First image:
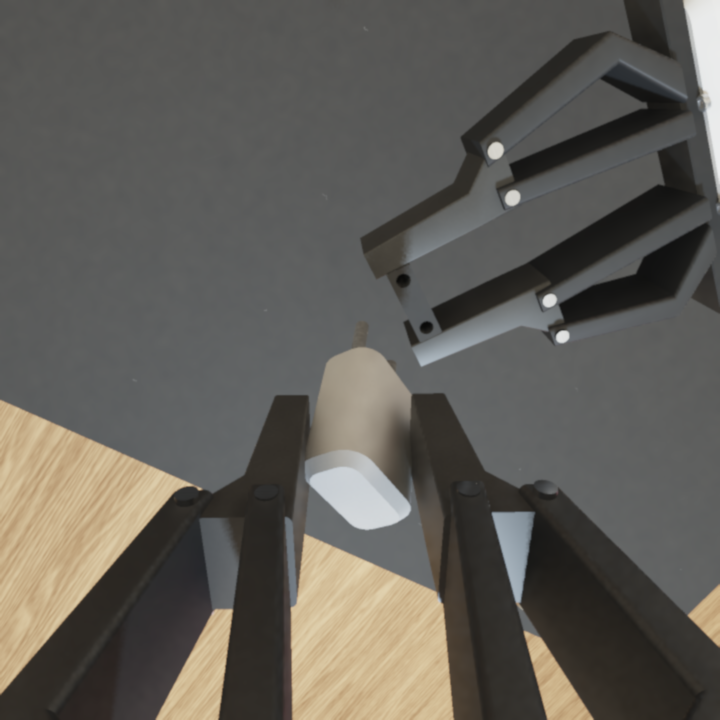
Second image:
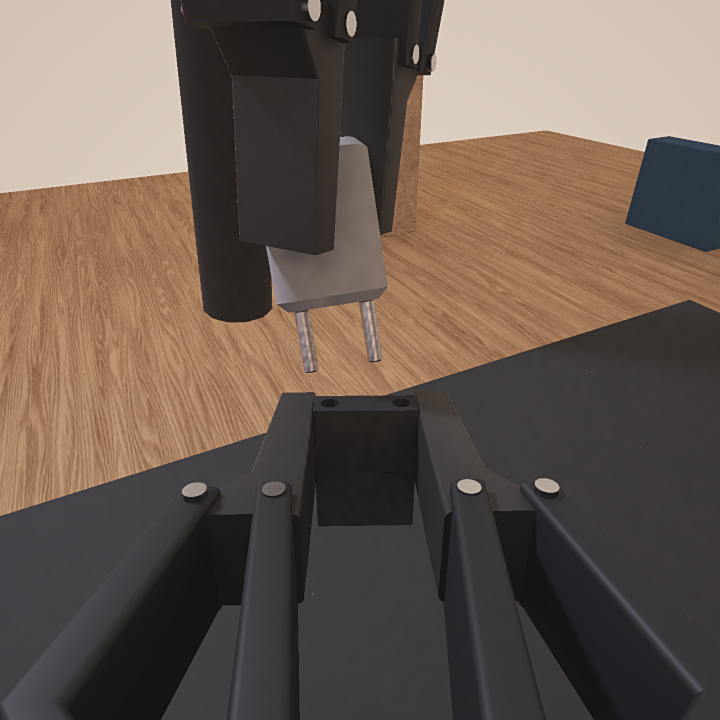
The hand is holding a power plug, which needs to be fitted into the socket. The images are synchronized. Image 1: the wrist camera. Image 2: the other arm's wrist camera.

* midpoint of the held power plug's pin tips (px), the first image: (376, 344)
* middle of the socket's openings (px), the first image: (415, 304)
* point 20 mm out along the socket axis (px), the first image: (425, 327)
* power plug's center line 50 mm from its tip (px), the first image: (360, 462)
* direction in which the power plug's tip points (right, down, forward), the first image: [0.11, -0.65, 0.75]
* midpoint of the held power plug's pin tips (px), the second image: (343, 366)
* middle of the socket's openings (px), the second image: (365, 402)
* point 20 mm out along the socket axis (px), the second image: (365, 332)
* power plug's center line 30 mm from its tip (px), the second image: (327, 264)
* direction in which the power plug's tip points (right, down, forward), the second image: [0.15, 0.98, 0.14]
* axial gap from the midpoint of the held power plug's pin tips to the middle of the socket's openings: 2.7 mm
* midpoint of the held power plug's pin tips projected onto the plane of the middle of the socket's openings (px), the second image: (343, 374)
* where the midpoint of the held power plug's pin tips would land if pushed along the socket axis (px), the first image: (376, 341)
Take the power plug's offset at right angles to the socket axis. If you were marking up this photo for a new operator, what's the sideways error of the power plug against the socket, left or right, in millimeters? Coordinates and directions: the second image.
Left, 6.0 mm
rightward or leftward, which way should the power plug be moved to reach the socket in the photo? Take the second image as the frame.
rightward
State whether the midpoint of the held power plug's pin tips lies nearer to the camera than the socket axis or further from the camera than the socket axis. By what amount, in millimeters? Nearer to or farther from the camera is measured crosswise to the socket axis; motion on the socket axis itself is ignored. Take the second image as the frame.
further, 17.6 mm
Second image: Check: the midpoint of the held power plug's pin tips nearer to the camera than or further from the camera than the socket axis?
further
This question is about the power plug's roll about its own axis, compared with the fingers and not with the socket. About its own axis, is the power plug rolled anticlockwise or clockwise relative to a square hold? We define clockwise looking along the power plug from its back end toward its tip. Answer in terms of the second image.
anticlockwise
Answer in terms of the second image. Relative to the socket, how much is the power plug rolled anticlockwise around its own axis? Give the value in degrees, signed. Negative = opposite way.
4
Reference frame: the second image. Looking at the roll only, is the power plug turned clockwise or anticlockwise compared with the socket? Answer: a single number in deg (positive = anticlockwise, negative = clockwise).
4
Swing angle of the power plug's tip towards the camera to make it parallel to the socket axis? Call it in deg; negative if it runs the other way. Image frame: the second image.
-16
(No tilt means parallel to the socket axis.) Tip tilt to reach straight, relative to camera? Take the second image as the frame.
16° away from the camera.
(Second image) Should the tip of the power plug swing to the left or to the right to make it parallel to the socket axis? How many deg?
left, 9°
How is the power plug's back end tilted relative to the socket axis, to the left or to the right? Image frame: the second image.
left
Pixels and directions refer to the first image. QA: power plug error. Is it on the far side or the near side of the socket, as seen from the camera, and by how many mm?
Far side, 8.5 mm
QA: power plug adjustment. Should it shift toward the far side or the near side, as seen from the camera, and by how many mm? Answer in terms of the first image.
Near side, 8.5 mm
